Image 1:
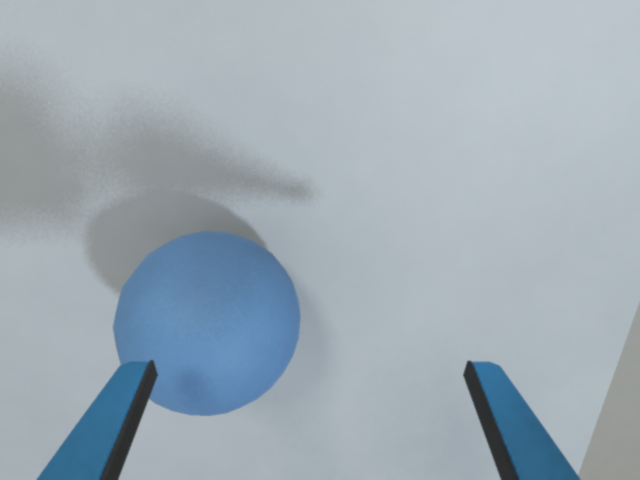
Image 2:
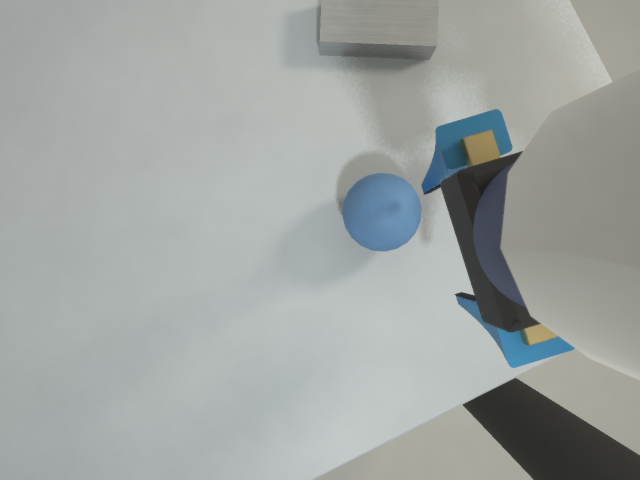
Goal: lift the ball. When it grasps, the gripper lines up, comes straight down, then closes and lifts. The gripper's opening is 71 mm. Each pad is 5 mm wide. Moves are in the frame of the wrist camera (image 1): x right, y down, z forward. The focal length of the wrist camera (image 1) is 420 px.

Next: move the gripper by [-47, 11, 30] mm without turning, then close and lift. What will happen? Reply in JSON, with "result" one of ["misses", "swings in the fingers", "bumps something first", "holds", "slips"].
{"result": "slips"}

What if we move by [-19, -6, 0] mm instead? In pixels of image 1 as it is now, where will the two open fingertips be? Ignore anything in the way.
[72, 343] and [382, 343]

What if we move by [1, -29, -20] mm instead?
[121, 242] and [509, 245]

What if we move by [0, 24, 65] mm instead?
[222, 379] and [406, 379]

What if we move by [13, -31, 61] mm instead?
[253, 234] and [442, 235]

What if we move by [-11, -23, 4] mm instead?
[113, 264] and [412, 265]

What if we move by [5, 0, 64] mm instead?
[233, 316] and [419, 316]
